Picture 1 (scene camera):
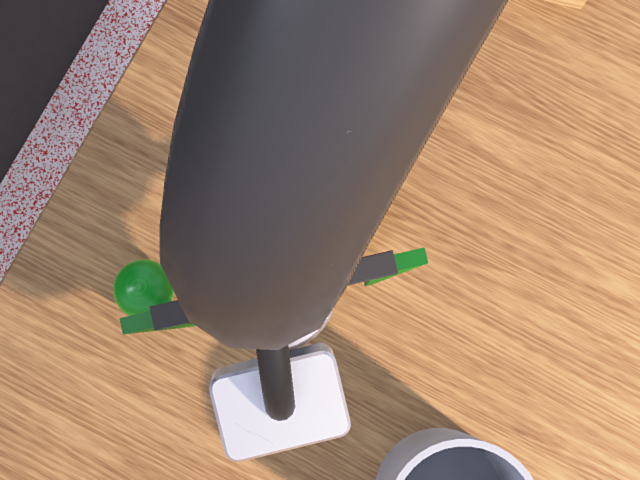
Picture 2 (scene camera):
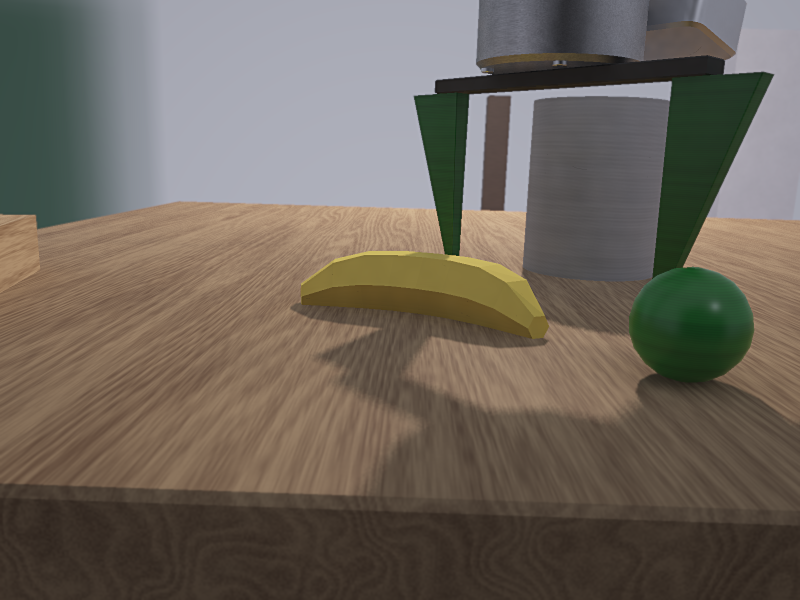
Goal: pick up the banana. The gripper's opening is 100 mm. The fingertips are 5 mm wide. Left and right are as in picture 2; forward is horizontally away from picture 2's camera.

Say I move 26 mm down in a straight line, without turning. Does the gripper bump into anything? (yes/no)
yes
